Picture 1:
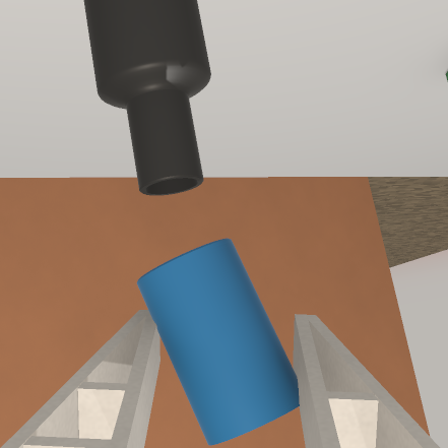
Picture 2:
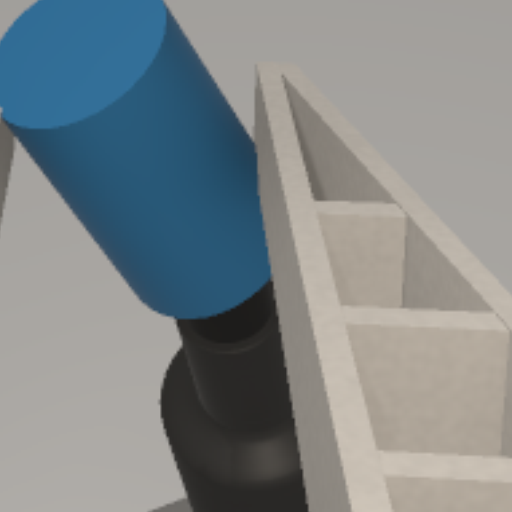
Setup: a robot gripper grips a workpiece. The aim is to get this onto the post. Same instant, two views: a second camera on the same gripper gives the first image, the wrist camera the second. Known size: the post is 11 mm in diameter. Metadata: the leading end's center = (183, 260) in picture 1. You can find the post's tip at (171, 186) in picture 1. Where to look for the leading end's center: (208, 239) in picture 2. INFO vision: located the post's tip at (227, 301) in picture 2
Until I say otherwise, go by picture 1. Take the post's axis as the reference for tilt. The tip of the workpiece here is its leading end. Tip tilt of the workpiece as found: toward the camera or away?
As found, the tip is tilted 3° toward the camera.

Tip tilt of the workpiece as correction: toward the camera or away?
As correction, the tip should be tilted 3° away from the camera.

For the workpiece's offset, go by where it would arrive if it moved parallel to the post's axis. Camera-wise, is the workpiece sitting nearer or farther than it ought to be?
nearer
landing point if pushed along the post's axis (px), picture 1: (170, 184)
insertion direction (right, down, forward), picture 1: [-0.16, -0.95, 0.28]
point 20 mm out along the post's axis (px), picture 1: (191, 304)
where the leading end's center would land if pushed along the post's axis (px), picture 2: (228, 315)
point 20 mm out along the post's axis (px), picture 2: (195, 180)
